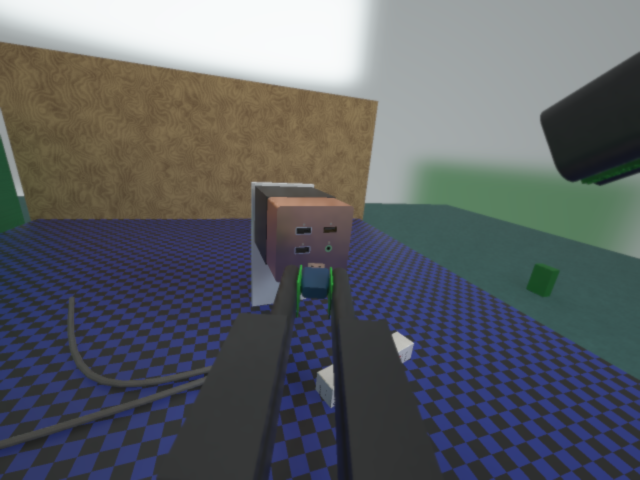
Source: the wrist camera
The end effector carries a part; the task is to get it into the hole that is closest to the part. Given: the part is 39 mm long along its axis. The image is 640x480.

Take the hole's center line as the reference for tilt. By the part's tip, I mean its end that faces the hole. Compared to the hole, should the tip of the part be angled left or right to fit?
Left.
